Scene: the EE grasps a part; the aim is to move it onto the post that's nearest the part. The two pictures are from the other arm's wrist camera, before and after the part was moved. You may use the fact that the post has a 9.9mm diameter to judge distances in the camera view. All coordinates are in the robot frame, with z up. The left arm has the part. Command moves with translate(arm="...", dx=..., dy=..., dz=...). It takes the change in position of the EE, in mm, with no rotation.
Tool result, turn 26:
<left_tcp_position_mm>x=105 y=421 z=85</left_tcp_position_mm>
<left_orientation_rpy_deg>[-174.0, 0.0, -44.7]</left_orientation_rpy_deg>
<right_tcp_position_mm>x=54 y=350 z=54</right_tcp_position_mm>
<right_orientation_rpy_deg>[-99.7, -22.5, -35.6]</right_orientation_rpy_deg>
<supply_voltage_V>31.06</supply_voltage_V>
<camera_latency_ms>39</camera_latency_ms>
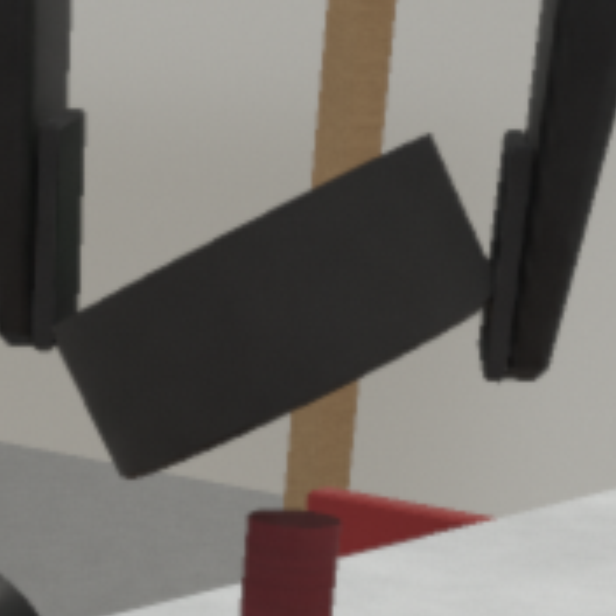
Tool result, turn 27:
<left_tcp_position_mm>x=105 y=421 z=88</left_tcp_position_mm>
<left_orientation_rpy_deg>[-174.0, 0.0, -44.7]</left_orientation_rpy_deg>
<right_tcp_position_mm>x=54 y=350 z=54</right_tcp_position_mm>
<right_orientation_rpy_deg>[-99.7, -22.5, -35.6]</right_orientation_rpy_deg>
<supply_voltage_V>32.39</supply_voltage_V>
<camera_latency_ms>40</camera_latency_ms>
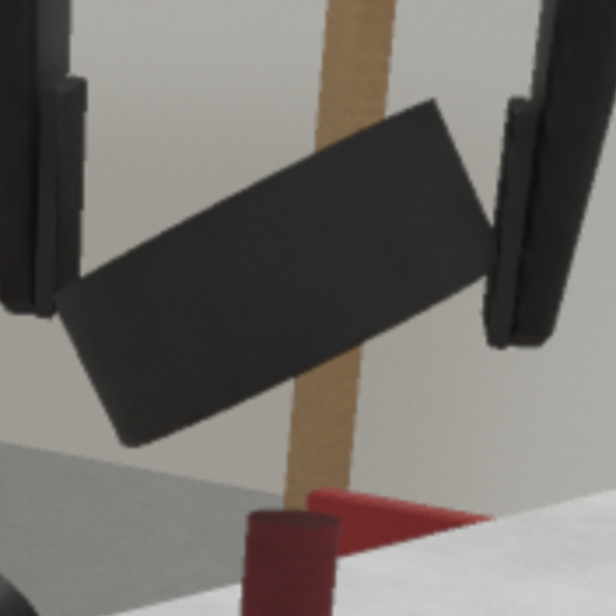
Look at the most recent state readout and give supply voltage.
32.39 V

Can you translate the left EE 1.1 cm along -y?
translate(arm="left", dx=0, dy=-11, dz=0)

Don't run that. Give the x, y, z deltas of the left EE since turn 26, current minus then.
x=0 y=0 z=3
